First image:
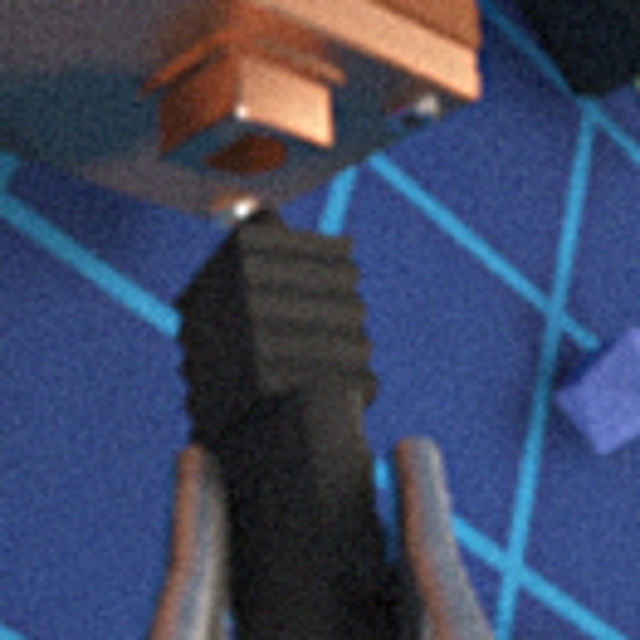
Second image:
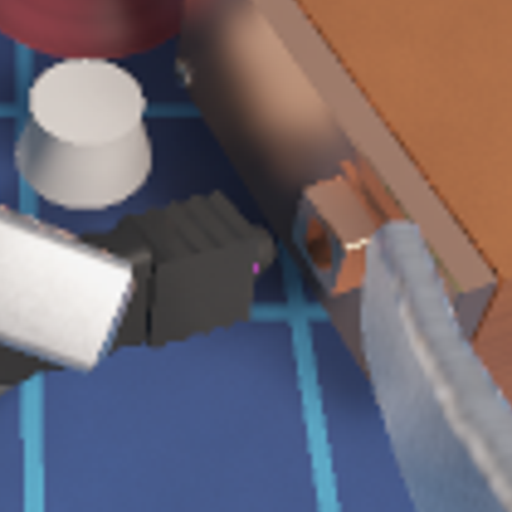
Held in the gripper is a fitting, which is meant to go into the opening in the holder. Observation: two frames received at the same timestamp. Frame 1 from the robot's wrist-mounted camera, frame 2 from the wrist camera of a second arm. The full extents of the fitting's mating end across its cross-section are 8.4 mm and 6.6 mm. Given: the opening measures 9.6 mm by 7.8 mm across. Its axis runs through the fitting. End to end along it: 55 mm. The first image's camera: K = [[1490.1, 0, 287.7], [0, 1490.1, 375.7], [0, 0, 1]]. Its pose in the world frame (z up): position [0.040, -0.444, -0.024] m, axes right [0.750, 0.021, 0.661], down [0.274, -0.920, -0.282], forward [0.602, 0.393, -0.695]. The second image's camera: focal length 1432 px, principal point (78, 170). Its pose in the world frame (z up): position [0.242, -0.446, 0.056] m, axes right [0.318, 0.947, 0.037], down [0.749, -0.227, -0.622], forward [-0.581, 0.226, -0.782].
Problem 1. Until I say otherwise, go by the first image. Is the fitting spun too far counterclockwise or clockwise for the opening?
Counterclockwise

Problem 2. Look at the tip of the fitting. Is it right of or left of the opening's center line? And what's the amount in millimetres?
right, 0.6 mm

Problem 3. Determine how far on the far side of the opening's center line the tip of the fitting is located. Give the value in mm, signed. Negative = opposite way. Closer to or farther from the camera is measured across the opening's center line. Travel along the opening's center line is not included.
-2.6

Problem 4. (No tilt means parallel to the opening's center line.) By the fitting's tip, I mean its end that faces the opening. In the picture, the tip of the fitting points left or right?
left

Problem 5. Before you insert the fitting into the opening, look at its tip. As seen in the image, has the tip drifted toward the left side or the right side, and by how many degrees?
The left side, 5 degrees

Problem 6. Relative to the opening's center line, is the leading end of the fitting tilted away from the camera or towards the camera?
away

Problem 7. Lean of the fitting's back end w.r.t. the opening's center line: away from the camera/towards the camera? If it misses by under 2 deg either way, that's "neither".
towards

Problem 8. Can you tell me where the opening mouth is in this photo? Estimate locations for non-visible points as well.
(244, 154)

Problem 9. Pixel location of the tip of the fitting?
(253, 220)

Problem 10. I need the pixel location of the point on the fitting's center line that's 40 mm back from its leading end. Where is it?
(305, 589)

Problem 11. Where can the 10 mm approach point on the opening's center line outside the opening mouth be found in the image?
(247, 238)

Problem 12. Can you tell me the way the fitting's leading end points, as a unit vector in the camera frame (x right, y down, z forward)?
[-0.13, -0.90, 0.41]

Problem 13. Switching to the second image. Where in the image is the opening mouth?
(316, 243)

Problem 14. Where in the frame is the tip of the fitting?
(265, 246)

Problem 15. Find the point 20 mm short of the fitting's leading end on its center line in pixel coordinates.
(155, 278)

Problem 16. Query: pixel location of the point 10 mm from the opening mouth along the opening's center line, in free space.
(262, 261)

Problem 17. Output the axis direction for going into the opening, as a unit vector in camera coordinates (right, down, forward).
[0.92, -0.29, 0.27]

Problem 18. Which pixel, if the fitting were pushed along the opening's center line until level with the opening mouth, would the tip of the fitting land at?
(315, 228)

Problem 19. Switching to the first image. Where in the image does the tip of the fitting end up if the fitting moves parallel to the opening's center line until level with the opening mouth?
(250, 143)

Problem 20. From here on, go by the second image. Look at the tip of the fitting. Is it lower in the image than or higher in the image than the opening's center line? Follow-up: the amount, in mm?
higher, 2.2 mm

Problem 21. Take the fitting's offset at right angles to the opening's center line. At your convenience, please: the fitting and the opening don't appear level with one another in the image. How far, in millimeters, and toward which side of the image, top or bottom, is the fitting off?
Toward the top, 2.2 mm
